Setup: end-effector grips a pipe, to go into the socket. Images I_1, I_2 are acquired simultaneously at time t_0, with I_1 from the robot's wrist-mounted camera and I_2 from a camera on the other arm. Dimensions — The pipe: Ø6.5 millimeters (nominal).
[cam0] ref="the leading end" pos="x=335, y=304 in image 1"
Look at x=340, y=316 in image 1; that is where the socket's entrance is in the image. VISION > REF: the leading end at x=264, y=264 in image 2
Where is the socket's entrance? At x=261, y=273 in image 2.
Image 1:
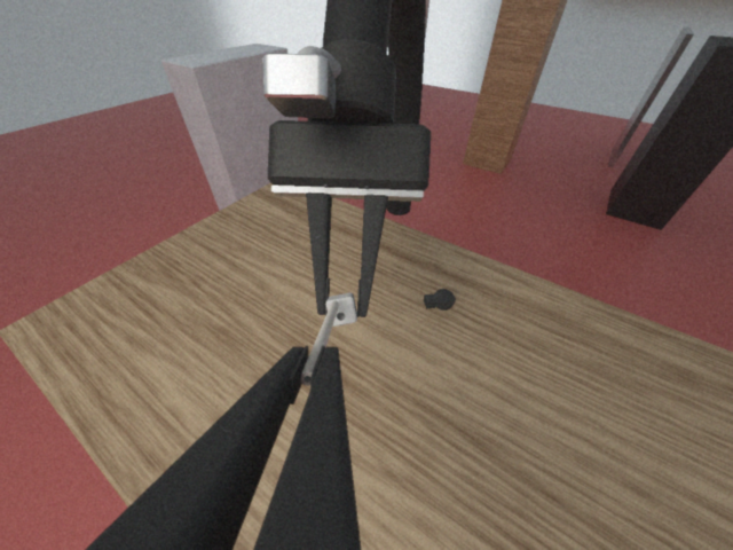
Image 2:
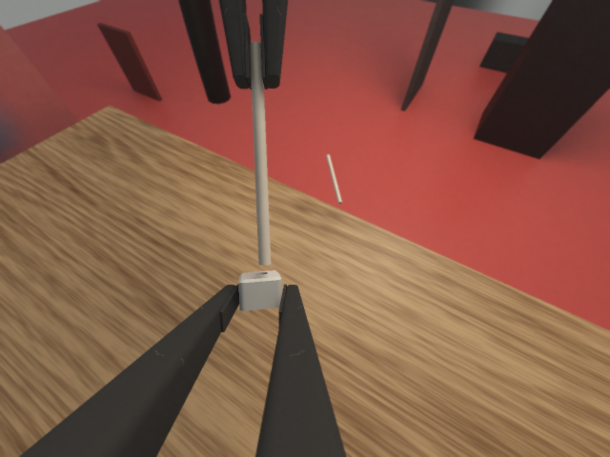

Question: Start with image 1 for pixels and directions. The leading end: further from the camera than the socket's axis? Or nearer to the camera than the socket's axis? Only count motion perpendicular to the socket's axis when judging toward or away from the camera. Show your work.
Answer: Image 1: leading end at x=335, y=304, socket at x=340, y=316
Image 2: leading end at x=264, y=264, socket at x=261, y=273
Let g be the gap along the axis, d the offset away from image 1's camera, and s the offset to the right in image 1
s ≈ -7.1 mm
In image 1 it looks -7.7 mm out along the axis: 0.32 g + 0.95 d + 0.04 s = -7.7
In image 2 it looks 4.7 mm out along the axis: 0.98 g + 0.17 d + 0.08 s = 4.7
Solving: g = 7.1 mm, d = -10.2 mm
=> nearer
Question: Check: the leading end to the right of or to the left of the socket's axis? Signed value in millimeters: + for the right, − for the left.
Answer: -7.1
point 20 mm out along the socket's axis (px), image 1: x=338, y=324
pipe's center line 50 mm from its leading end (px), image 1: x=327, y=326
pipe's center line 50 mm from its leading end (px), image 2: x=261, y=170
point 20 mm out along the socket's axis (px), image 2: x=260, y=239
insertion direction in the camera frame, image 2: [0.04, 1.00, 0.02]
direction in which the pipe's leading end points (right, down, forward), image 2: [0.04, 1.00, 0.02]
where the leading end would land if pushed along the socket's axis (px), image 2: x=265, y=277
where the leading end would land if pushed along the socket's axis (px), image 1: x=336, y=302
